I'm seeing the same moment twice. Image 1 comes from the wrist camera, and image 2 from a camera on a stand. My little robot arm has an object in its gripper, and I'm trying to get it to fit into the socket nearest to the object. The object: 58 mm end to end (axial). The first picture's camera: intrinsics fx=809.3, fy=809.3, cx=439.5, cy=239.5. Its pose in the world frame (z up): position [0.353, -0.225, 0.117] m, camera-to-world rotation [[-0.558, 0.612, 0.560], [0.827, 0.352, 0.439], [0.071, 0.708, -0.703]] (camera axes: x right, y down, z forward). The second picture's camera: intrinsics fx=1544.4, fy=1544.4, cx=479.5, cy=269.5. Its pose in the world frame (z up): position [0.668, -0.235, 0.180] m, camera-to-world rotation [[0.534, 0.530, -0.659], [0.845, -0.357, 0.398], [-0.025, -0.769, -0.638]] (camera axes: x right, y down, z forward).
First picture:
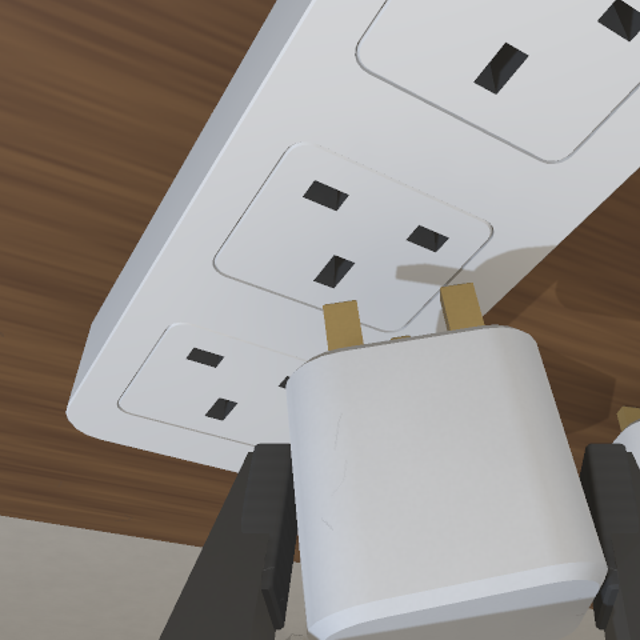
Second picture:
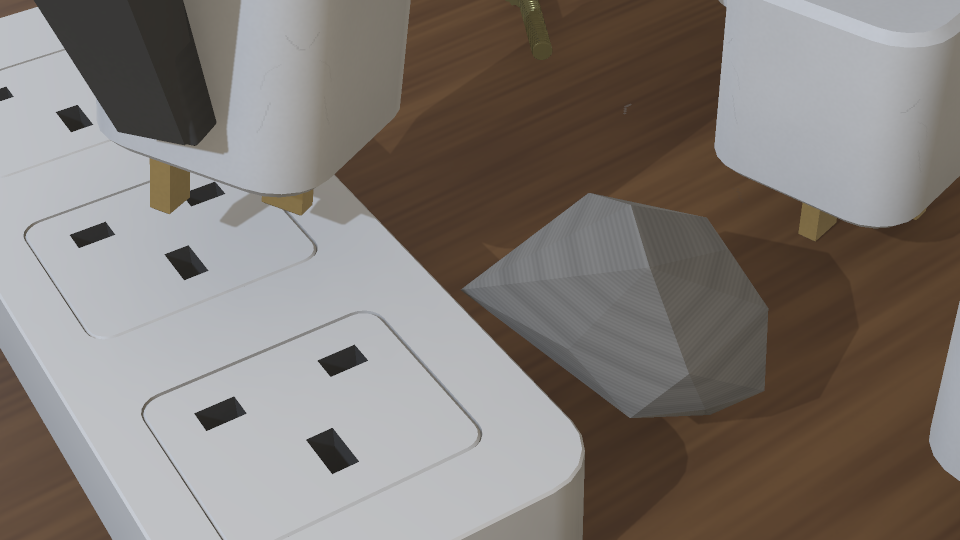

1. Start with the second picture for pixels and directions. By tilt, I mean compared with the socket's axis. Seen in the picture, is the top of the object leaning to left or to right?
right

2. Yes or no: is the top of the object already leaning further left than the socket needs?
no

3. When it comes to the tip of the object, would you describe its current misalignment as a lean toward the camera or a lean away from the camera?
Toward

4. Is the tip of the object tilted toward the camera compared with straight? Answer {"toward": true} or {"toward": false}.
{"toward": true}

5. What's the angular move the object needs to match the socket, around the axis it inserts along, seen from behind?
34 degrees clockwise

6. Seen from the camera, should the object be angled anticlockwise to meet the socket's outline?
No
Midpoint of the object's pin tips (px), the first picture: (399, 325)
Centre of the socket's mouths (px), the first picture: (352, 249)
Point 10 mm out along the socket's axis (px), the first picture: (352, 287)
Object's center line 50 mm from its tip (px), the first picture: (450, 585)
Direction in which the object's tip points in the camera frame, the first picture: [-0.19, -0.76, 0.62]
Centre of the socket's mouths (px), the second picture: (169, 240)
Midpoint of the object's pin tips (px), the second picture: (250, 192)
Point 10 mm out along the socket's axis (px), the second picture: (160, 196)
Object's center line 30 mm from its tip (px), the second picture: (255, 41)
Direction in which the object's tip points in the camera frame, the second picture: [-0.12, 0.81, 0.58]
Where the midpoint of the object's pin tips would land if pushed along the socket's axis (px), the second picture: (255, 231)
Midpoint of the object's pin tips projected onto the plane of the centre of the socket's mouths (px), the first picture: (398, 291)

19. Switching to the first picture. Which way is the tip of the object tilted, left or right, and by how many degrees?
Left, 7 degrees

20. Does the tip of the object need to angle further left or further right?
Further right

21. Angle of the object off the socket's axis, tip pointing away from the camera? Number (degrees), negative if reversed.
-6

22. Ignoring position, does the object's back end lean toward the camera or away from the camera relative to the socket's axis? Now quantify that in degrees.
Away, 6 degrees
